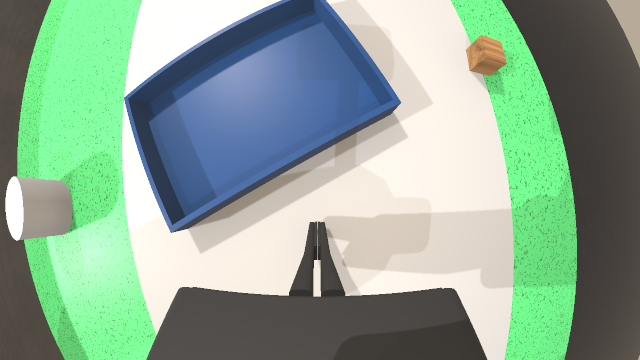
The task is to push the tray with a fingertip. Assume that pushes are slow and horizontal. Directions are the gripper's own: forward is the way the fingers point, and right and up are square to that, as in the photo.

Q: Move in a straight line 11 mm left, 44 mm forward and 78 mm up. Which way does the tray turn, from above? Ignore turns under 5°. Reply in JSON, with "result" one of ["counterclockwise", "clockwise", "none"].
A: {"result": "counterclockwise"}
